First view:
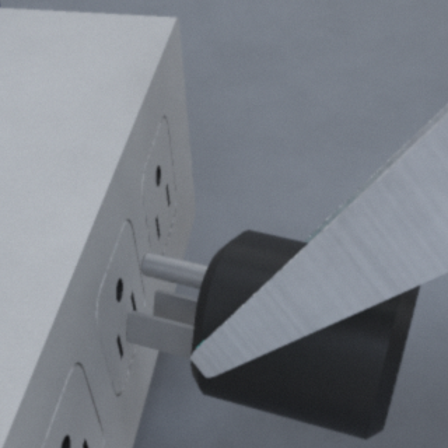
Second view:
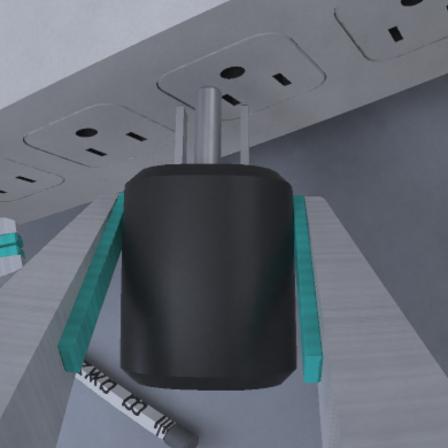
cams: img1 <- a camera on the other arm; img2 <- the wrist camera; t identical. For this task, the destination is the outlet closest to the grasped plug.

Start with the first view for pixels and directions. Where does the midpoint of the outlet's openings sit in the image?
(123, 309)
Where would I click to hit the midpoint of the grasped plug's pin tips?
(143, 290)
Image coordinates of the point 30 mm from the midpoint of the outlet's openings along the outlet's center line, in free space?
(262, 321)
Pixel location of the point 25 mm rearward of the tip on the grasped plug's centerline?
(261, 320)
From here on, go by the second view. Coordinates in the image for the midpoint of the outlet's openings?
(245, 82)
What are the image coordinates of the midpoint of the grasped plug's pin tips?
(211, 100)
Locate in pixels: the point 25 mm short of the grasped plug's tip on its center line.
(209, 229)
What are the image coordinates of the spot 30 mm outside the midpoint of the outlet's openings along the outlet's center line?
(274, 219)
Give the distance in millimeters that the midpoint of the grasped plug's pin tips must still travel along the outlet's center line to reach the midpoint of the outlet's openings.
6.4 mm
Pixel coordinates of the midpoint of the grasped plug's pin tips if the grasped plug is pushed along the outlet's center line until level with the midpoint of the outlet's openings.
(206, 71)
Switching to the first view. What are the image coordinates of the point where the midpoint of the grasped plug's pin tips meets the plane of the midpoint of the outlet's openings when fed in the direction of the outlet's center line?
(111, 288)
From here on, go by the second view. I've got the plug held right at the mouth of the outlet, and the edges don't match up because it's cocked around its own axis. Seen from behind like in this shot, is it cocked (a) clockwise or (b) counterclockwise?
a
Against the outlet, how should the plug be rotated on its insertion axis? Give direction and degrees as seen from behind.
Anticlockwise 25°
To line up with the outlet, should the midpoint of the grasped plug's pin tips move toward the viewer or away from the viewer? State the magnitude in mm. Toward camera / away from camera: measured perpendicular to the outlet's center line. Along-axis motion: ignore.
7.9 mm away
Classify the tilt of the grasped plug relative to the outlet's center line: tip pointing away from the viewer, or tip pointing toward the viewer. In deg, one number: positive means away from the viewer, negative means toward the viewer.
-5
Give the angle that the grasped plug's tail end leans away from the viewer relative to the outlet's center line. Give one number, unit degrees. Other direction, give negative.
5
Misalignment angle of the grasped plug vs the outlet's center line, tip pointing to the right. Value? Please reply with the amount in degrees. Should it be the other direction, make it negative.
11
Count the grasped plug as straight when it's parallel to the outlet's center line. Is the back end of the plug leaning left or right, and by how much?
Left, 11°
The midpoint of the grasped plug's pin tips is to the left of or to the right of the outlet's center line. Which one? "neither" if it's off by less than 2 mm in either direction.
Left
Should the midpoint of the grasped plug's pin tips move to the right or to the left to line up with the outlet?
Right
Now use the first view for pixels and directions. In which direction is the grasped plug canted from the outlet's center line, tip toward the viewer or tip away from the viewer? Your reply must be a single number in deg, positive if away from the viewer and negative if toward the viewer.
8
